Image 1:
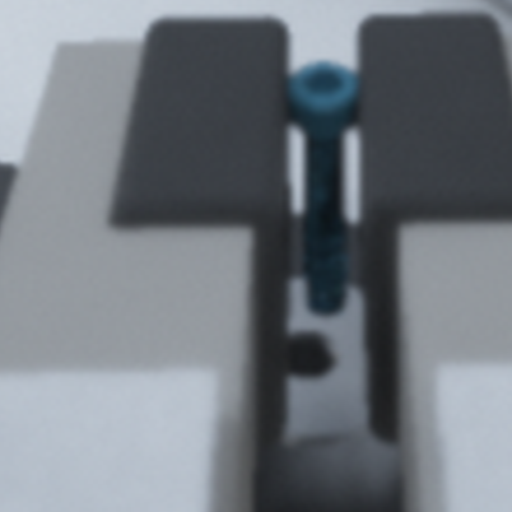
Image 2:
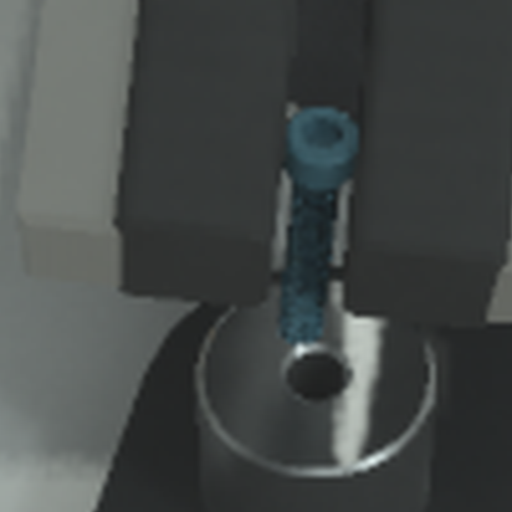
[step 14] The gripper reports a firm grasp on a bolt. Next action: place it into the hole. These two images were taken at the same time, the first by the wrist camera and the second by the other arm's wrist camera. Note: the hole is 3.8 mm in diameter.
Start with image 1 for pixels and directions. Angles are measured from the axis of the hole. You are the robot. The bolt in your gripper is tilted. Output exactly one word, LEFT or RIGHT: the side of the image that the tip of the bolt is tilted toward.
RIGHT

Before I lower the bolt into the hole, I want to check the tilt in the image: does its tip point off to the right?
Yes

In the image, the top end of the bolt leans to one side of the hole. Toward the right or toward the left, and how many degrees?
Toward the left, 3°

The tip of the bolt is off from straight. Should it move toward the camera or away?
toward

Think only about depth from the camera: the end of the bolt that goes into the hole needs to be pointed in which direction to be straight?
Toward the camera

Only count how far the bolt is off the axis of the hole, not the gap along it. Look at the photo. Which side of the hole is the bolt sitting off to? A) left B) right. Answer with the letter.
B

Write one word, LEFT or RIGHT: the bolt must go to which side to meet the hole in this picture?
LEFT
